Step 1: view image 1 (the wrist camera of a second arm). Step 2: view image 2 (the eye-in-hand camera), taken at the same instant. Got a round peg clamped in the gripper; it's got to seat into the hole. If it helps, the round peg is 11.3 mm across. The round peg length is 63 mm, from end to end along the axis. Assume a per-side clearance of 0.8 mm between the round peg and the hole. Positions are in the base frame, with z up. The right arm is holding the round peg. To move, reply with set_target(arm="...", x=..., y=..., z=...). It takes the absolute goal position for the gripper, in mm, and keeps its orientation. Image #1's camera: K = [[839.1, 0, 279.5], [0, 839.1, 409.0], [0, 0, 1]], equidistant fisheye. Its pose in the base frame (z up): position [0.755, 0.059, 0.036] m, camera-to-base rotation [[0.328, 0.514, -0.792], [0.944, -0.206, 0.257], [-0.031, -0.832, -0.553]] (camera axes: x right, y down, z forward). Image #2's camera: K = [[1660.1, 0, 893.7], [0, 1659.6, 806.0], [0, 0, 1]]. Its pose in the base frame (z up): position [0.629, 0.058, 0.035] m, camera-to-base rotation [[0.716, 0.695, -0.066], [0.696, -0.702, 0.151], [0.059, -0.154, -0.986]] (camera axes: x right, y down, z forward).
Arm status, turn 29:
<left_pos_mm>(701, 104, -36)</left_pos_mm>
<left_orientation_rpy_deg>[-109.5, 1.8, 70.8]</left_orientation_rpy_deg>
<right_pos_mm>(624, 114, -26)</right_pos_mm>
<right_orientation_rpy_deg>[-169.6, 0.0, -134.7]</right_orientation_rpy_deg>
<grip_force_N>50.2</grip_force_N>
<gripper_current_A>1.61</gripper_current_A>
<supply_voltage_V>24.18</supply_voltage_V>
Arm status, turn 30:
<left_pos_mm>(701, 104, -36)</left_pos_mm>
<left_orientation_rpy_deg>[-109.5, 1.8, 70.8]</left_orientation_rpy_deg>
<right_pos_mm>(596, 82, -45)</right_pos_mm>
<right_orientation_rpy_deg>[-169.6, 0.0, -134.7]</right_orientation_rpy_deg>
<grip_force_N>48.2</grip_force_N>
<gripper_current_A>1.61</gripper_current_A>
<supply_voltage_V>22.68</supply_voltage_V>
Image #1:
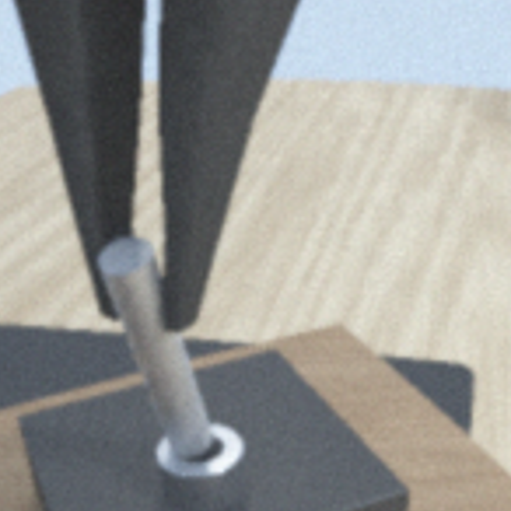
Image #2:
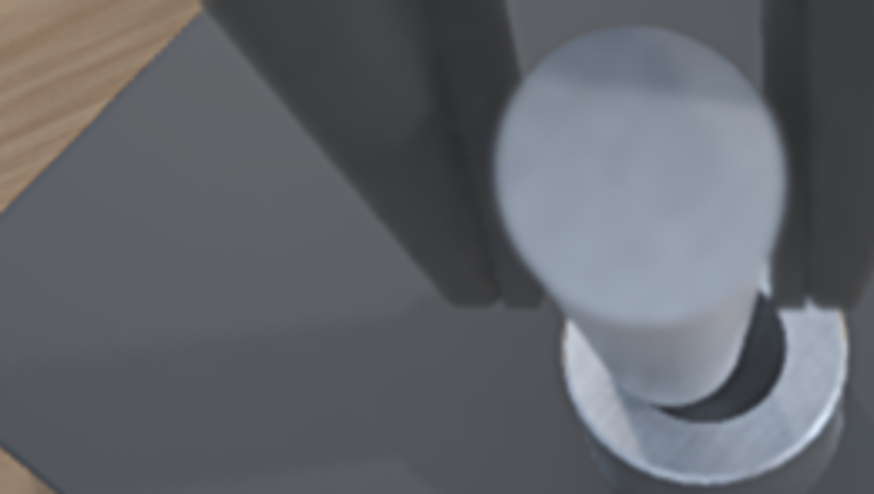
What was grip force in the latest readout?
48.2 N
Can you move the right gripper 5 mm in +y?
set_target(arm="right", x=596, y=87, z=-45)
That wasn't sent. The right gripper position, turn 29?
(624, 114, -26)
